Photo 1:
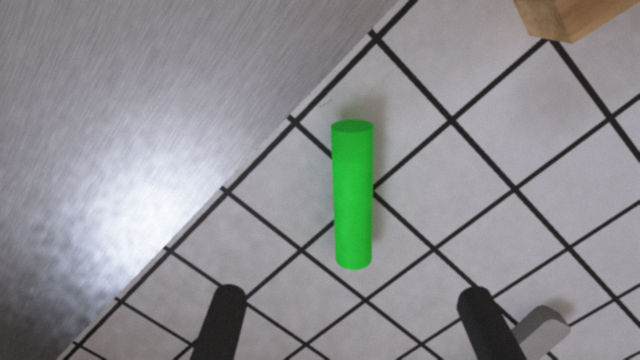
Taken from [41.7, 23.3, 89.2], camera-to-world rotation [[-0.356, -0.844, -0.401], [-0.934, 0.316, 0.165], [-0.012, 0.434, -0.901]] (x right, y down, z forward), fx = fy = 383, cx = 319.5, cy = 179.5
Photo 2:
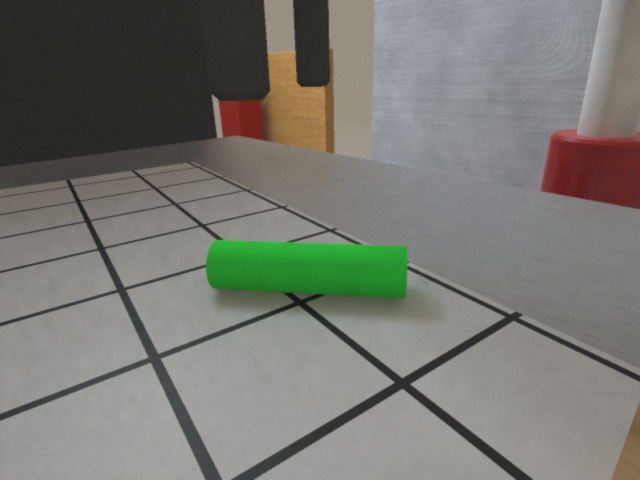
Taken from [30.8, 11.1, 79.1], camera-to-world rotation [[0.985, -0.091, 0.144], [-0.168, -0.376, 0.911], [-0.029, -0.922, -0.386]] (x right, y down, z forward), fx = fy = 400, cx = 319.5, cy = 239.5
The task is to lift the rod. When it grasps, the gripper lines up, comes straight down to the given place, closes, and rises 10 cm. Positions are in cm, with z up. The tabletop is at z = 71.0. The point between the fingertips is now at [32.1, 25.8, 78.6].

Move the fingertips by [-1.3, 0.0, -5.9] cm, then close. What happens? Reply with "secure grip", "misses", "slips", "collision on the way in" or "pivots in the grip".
slips
